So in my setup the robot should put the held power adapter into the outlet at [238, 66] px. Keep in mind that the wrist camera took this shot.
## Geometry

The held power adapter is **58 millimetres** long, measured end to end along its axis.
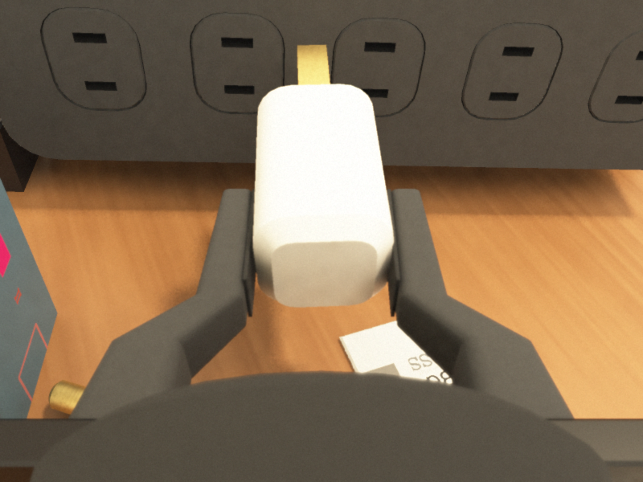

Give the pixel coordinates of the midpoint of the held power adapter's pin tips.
(312, 72)
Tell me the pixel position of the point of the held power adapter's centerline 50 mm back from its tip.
(322, 237)
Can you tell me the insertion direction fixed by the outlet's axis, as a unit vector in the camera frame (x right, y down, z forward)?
[-0.04, -0.74, 0.67]
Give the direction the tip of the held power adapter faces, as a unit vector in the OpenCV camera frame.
[-0.04, -0.75, 0.66]
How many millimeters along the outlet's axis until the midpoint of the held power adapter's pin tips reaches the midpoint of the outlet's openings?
8.4 mm
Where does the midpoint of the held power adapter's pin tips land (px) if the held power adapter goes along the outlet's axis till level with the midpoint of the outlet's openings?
(310, 52)
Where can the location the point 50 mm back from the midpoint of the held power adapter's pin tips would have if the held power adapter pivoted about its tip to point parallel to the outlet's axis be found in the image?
(321, 234)
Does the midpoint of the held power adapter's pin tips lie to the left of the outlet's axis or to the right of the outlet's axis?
Right
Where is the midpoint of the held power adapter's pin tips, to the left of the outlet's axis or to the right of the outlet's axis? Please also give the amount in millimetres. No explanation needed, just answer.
Right, 17.0 mm
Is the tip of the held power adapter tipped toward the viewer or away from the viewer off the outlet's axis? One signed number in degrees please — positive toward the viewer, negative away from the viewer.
1
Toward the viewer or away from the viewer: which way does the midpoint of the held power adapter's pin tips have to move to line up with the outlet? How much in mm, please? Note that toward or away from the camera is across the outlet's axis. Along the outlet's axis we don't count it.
Away, 4.6 mm
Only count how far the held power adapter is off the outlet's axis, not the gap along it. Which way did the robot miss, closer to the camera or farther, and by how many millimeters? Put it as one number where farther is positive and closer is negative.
-4.6 mm
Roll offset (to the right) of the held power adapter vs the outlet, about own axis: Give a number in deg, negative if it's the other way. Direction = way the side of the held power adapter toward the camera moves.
-3
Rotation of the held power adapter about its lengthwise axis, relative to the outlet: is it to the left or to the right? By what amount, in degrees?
Left, 3°
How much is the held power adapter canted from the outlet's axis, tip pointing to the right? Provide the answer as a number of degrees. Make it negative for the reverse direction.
0
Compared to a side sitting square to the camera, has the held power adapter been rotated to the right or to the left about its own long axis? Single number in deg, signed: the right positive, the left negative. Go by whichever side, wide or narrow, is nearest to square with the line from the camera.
2
